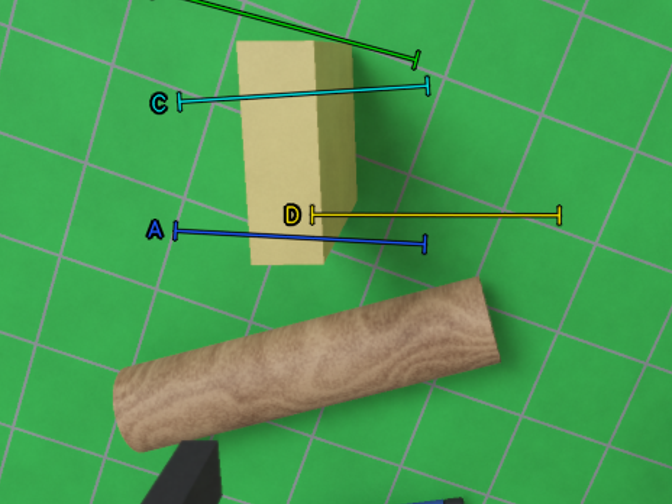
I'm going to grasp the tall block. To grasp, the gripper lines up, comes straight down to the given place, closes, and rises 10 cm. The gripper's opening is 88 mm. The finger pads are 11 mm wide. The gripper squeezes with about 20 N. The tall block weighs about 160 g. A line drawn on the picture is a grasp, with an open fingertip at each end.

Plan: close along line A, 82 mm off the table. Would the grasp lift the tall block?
Yes
